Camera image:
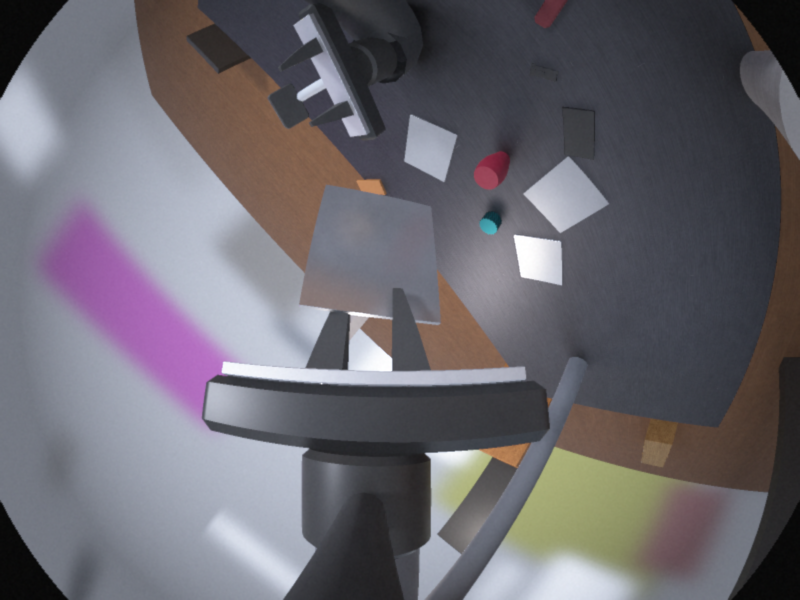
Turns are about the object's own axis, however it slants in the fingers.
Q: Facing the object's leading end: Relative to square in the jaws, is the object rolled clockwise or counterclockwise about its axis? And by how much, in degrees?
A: Counterclockwise, 17 deg
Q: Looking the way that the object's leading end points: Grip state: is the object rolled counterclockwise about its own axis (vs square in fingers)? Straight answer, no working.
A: No
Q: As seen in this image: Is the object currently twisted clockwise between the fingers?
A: Yes
